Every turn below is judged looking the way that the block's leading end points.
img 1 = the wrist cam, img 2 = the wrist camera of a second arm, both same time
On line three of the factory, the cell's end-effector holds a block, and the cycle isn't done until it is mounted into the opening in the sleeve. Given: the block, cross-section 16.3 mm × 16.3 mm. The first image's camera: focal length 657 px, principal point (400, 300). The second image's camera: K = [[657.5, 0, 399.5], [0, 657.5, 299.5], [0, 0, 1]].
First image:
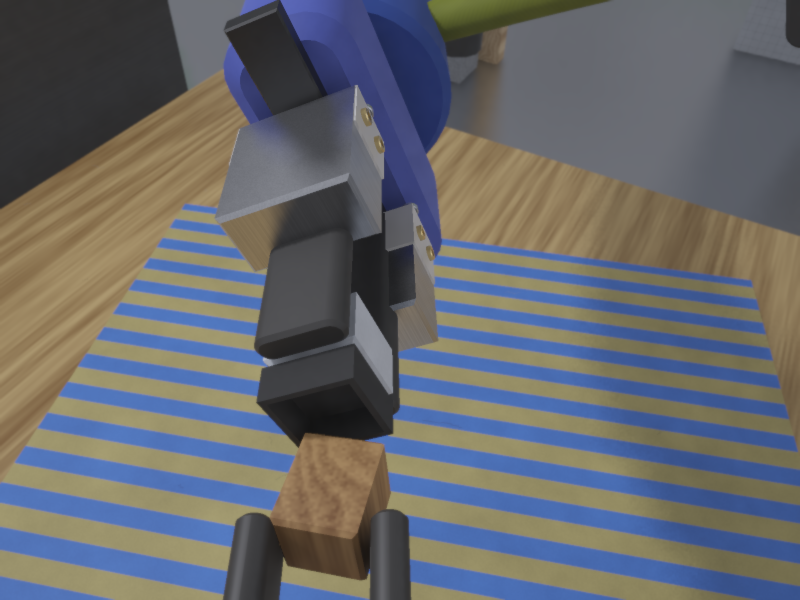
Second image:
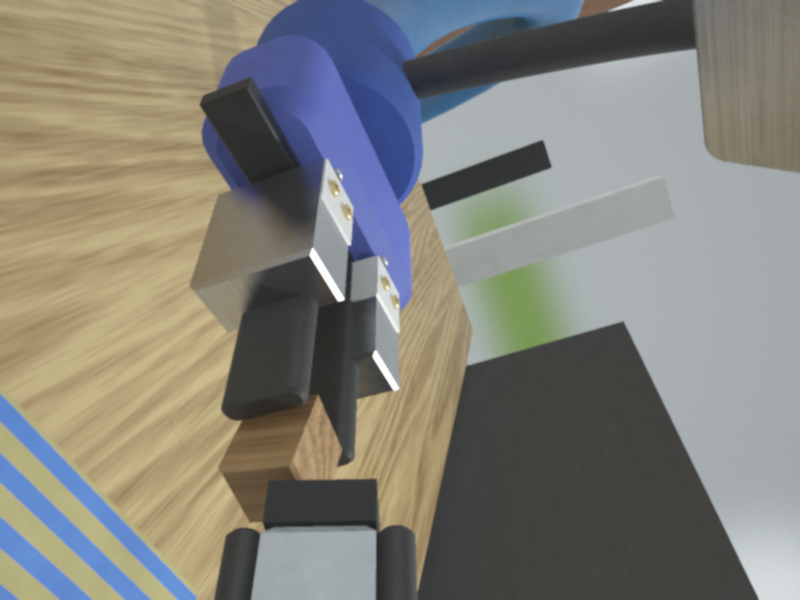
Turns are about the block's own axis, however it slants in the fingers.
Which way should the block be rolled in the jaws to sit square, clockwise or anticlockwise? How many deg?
3 degrees clockwise

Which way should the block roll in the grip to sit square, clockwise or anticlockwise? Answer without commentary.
clockwise
